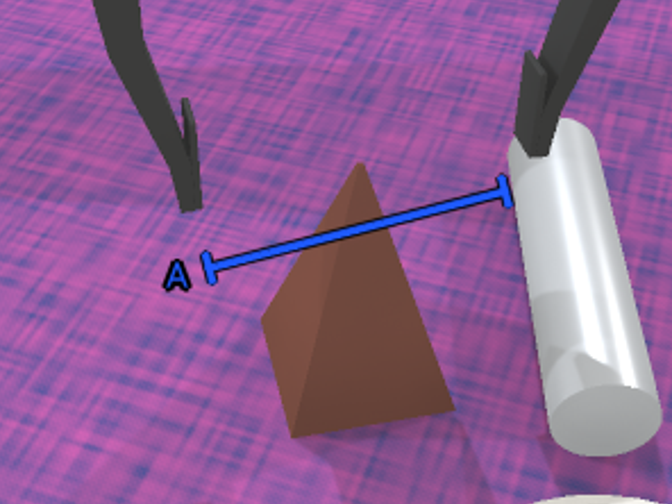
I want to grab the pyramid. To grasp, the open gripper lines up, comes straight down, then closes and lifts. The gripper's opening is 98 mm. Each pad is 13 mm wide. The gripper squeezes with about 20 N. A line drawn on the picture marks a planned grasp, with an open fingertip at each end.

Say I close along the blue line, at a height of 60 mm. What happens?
It's held firmly, and lifts cleanly.
